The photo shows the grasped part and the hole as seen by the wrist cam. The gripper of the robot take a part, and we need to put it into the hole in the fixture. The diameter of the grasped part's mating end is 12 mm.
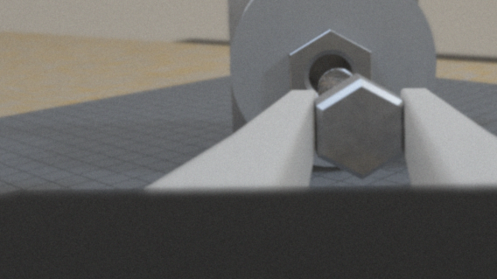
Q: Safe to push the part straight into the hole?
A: Yes. It's lined up and straight, so slide it straight in.
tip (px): (338,88)
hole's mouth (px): (331,76)
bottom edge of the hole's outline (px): (331,98)
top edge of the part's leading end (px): (338,68)
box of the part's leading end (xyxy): [317, 68, 359, 109]
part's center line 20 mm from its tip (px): (346,103)
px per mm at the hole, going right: 3.3
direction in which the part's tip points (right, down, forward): [-0.10, -0.12, 0.99]

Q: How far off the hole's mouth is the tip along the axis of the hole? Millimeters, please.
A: Can't tell exactly from nearly end-on: roughly 13 to 35 mm. A look from the side would help.
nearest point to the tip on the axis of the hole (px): (337,87)
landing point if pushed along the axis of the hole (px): (332,77)
